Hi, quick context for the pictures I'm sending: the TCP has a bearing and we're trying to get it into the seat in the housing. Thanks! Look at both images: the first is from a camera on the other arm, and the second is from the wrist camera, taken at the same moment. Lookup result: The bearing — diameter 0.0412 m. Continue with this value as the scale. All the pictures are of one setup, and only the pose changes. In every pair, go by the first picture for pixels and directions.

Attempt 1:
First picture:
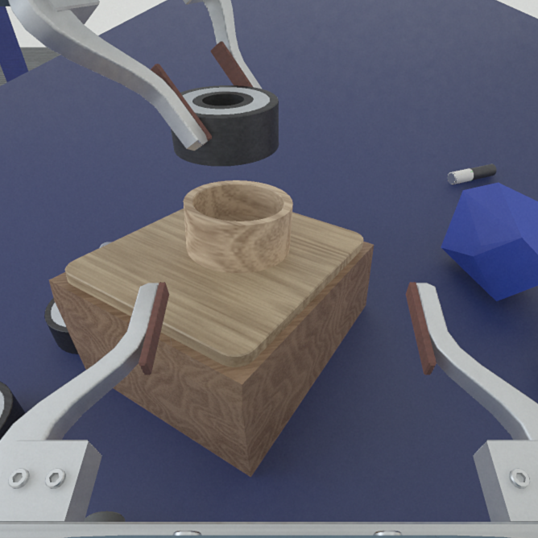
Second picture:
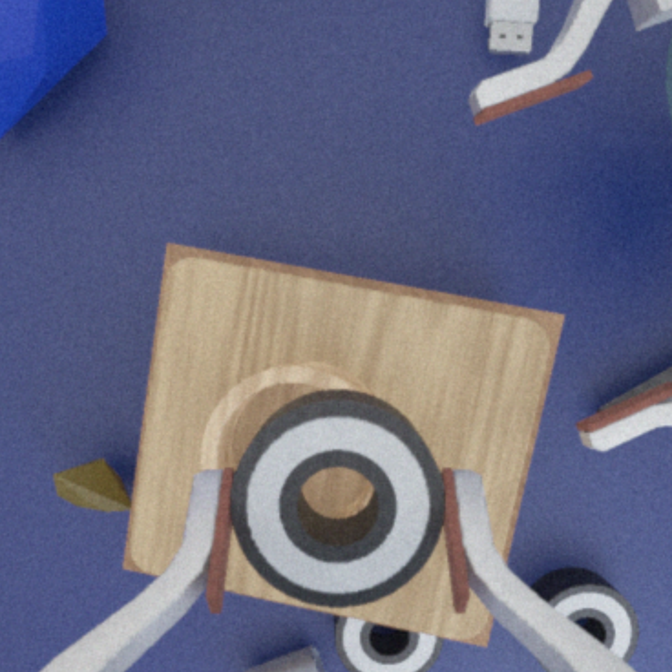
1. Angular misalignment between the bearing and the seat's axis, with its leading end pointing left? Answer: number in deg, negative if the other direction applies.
-4
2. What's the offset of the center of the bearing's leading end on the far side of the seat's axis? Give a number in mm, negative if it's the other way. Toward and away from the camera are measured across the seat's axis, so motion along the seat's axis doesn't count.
-13.6
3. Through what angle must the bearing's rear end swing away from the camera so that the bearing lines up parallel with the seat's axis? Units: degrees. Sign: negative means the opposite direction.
4
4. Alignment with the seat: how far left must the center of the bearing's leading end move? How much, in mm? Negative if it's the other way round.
-4.9

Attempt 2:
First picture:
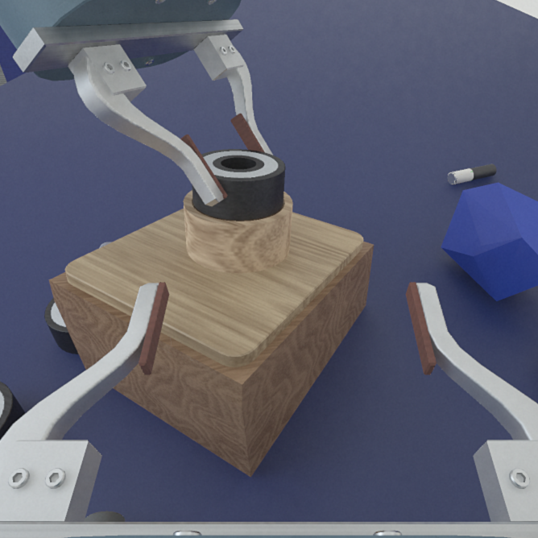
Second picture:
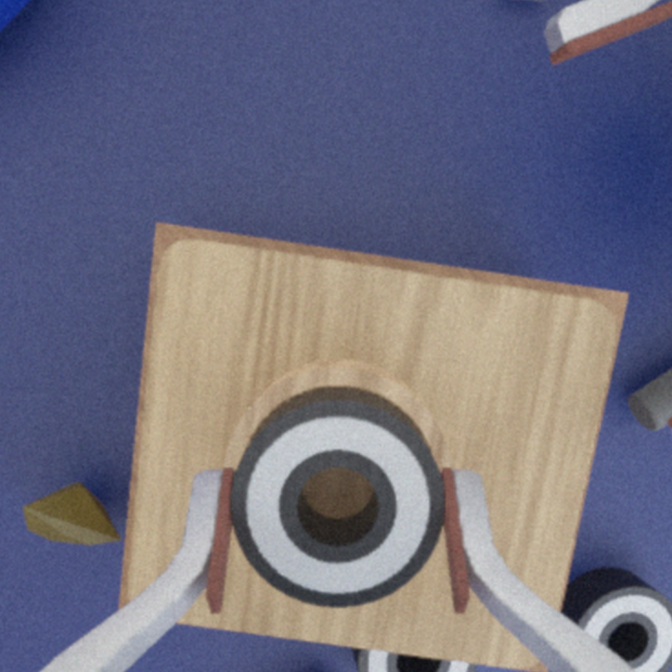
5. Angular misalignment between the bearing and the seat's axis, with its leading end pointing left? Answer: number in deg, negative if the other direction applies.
0
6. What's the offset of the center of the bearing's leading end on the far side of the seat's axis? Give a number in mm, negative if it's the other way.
0.0
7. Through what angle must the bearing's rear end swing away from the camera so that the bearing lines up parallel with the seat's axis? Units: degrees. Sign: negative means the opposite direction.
0
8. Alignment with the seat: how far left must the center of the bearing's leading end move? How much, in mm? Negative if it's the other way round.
-0.1
